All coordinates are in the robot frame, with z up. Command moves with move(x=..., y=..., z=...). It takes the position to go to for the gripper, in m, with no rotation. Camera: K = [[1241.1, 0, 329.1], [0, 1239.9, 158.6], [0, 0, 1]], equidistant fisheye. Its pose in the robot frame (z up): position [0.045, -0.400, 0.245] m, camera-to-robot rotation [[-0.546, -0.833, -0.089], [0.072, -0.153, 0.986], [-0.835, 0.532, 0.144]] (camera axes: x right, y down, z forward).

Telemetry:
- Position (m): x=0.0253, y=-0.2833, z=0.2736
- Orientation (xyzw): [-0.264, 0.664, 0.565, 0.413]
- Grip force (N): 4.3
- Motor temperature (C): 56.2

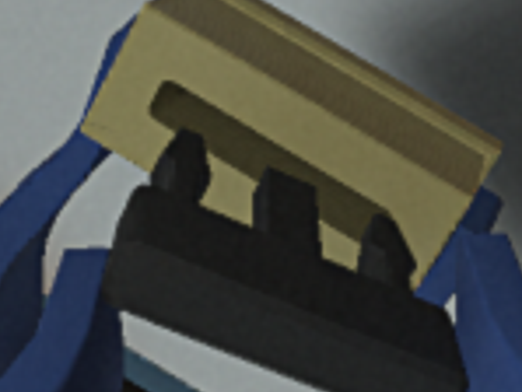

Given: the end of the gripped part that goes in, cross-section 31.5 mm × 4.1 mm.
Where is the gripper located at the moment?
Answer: x=0.0253, y=-0.2833, z=0.2736

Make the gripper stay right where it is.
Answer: move(x=0.0253, y=-0.2833, z=0.2736)

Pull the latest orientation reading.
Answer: [-0.264, 0.664, 0.565, 0.413]
